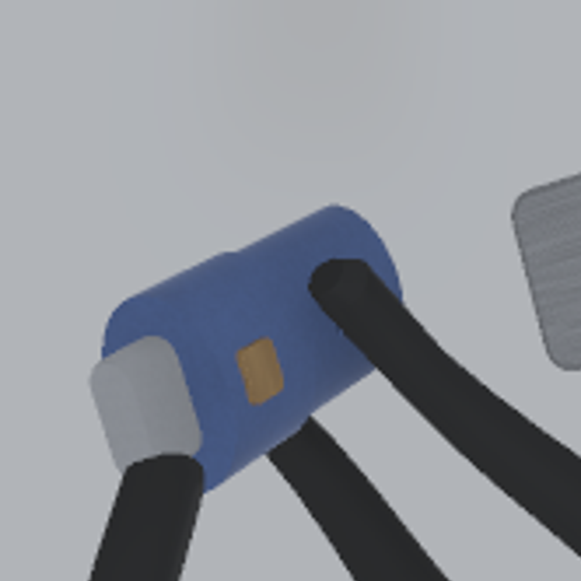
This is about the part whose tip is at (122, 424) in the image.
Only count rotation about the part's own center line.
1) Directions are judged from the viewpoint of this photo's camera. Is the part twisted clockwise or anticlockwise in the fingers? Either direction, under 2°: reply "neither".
Clockwise

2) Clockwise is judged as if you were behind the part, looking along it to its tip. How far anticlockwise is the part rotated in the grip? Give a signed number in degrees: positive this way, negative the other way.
+10

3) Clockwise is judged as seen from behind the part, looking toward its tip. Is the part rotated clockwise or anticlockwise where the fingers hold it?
Anticlockwise

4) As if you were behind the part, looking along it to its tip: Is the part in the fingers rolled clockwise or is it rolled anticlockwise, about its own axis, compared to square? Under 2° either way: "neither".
Anticlockwise
